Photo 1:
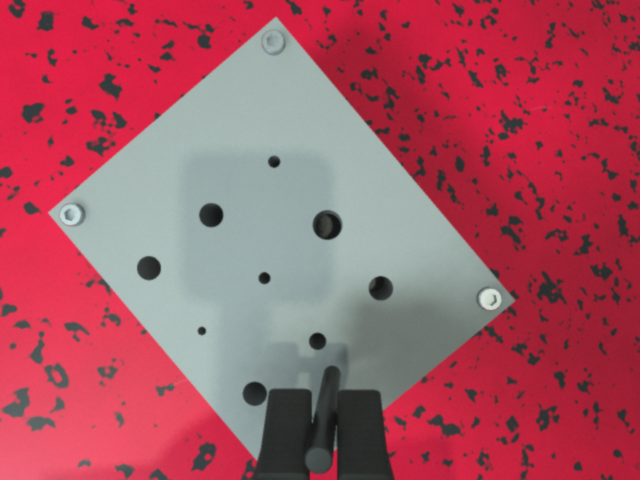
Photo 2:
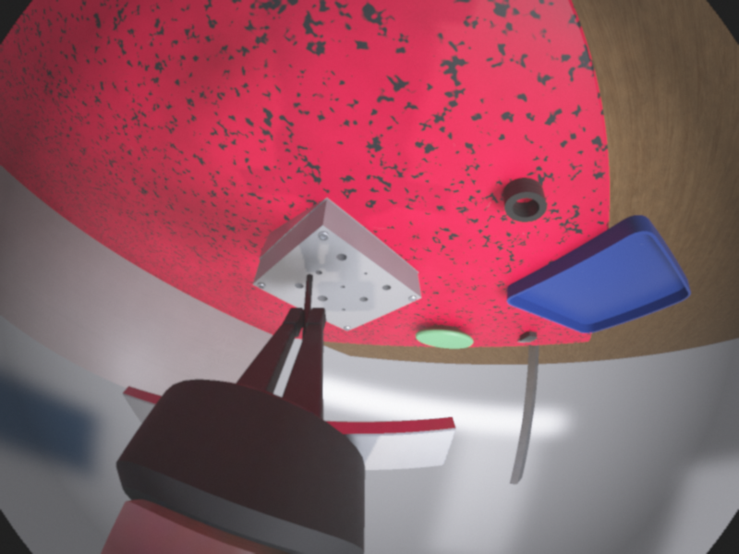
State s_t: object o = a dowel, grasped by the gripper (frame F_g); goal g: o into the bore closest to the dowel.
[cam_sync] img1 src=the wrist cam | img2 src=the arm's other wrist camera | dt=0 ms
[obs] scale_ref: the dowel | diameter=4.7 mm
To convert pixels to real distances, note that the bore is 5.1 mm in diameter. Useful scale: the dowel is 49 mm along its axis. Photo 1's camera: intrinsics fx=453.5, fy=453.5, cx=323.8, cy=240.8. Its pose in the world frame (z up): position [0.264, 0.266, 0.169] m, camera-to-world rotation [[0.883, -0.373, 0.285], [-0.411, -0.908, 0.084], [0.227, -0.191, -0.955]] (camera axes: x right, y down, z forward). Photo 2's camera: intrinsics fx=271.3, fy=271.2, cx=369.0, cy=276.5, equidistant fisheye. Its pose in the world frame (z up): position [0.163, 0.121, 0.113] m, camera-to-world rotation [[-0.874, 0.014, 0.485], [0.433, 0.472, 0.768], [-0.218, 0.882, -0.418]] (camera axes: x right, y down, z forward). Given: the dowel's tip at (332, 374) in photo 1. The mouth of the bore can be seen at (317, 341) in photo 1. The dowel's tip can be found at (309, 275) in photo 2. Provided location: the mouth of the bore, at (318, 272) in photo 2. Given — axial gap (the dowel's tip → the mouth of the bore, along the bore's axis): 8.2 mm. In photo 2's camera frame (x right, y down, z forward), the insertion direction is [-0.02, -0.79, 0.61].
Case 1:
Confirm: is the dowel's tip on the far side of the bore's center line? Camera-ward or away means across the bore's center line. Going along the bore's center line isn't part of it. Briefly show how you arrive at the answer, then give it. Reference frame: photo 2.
Photo 2: tip at (309, 275), bore at (318, 272)
Photo 1: tip at (332, 374), bore at (317, 341)
Let g be the gap along the axis, d the offset away from photo 2's camera, and s the offset to the right in photo 2
s ≈ -5.9 mm
In photo 2 it looks 2.8 mm out along the axis: 0.78 g + 0.62 d + 0.01 s = 2.8
In photo 1 it looks 8.1 mm out along the axis: 0.23 g - 0.96 d - 0.13 s = 8.1
Solving: g = 8.2 mm, d = -5.7 mm
So: no

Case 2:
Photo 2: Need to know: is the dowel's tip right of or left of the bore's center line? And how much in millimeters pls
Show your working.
Tip at (309, 275), bore at (318, 272)
Gap along the axis ≈ 8.2 mm
Pushed straight in, it lands at (311, 266)
Its miss has a component of 8.3 px left
Scale that way ≈ 1.4 px/mm
Offset = 8.3 / 1.4 = 5.9 mm
So: left, 5.9 mm

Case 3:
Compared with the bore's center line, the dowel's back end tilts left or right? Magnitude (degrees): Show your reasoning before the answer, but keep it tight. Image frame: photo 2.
Tip at (309, 275)
30 mm back along its center line: (307, 314)
If it were straight, that would be at (304, 313)
The difference has a component of 2.3 px right
At about 1.6 px/mm, that's 2.3 / 1.6 = 1.4 mm
Its back end leans asin(1.4 / 30) = 3° that way, so its tip points left
So: right, 3 deg

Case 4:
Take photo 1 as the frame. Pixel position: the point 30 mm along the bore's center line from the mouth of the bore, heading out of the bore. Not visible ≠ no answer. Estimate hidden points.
(313, 372)

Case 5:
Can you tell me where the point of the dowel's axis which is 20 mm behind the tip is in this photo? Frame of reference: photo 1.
(328, 399)

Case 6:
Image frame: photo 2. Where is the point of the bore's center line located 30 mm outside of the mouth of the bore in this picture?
(314, 308)

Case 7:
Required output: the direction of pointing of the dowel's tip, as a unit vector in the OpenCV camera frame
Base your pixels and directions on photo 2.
[-0.07, -0.80, 0.60]

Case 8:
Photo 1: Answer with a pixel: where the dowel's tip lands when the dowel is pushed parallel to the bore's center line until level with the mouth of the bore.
(332, 365)

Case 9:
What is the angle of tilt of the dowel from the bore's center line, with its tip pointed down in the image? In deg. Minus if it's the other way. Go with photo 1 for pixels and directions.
+1

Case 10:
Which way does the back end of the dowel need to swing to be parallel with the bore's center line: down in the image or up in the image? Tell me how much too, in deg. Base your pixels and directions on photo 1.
down, 1 deg
